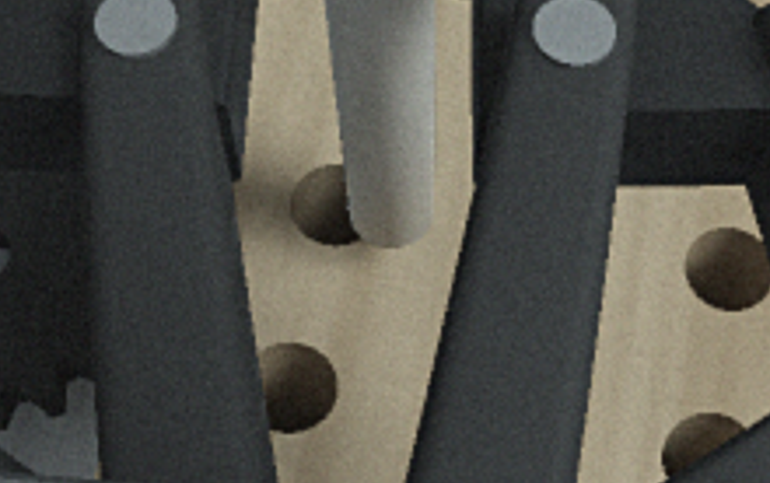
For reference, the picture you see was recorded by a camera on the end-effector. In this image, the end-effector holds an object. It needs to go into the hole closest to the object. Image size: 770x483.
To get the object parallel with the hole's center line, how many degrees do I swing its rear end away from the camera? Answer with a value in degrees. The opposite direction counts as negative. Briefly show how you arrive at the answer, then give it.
If it were straight, the object would be seen about 26° from end-on
It's seen about 24° from end-on
Its rear end leans 26 - 24 = 2° closer to the camera, so its leading end points farther from the camera
=> 2
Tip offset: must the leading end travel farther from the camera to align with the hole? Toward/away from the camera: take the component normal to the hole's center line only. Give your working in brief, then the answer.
Leading end at (392, 213), hole at (336, 204)
Gap along the axis ≈ 6.7 mm
Pushed straight in, it lands at (392, 238)
Its miss has a component of 37.1 px closer to the camera
Scale that way ≈ 7.73 px/mm
Offset = 37.1 / 7.73 = 4.8 mm
=> Yes
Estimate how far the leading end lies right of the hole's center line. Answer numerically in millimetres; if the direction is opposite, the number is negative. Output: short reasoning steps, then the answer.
Leading end at (392, 213), hole at (336, 204)
Gap along the axis ≈ 6.7 mm
Pushed straight in, it lands at (392, 238)
Its miss has a component of 54.2 px right
Scale that way ≈ 8.65 px/mm
Offset = 54.2 / 8.65 = 6.3 mm
=> 6.3
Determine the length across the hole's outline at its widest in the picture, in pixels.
92 px
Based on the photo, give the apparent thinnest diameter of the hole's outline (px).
81 px
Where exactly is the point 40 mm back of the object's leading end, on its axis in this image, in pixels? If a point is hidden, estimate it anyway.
(381, 22)
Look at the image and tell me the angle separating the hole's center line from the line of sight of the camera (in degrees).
26 deg
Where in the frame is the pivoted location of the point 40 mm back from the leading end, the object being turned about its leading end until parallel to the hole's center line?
(388, 12)
